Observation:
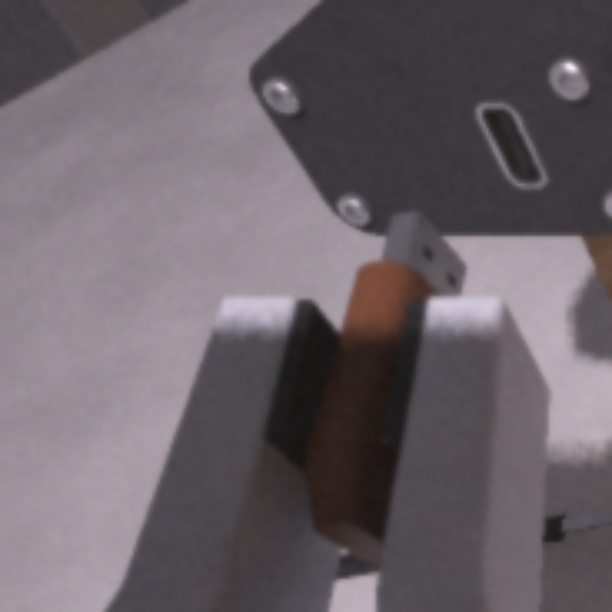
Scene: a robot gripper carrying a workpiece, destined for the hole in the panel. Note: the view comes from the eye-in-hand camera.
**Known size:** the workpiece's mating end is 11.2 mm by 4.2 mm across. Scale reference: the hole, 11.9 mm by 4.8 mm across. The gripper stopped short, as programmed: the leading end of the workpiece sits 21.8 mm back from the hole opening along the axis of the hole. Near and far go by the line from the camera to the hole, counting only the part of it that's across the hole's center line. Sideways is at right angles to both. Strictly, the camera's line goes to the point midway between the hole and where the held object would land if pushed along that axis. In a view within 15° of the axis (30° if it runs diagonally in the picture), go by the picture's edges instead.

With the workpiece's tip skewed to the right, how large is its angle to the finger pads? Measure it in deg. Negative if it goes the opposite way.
0

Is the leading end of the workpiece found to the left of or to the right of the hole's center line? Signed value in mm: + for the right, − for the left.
-1.0

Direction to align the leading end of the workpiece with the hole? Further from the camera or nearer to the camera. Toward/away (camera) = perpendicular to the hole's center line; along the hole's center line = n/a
Further

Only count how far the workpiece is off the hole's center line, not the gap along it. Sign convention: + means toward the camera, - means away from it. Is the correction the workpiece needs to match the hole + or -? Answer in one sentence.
The correction is -.

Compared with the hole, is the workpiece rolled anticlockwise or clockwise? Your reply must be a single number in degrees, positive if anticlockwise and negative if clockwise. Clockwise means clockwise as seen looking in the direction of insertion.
1

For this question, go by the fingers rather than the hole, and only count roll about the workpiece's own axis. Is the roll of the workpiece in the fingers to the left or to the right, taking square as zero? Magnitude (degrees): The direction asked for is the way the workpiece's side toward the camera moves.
Left, 14 degrees

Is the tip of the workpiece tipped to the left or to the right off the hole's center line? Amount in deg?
Left, 17 degrees

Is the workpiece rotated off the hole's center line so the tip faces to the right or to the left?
Left
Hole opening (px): (512, 146)
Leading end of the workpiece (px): (430, 242)
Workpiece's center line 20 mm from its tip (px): (396, 385)
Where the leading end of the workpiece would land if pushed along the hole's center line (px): (510, 136)
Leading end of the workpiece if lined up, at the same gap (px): (434, 252)
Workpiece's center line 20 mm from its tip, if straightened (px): (340, 361)
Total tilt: 17 degrees
